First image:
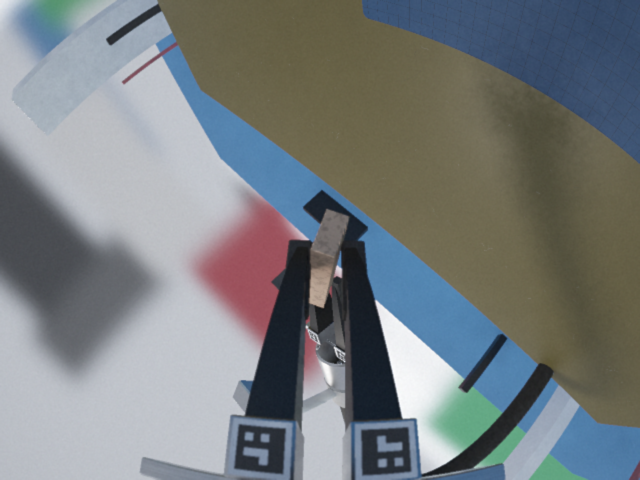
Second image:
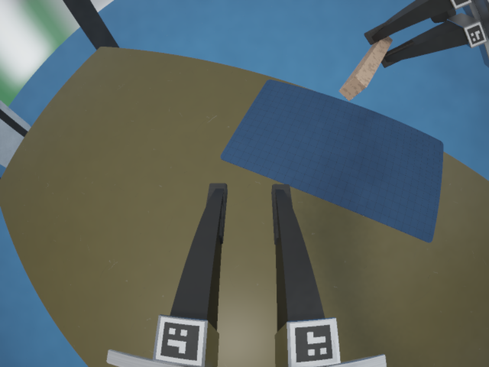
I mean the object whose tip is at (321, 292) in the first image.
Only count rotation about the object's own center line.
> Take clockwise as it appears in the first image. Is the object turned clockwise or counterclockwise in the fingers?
clockwise

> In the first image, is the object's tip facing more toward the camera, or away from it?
away

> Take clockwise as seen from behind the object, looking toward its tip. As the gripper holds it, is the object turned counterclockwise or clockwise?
clockwise
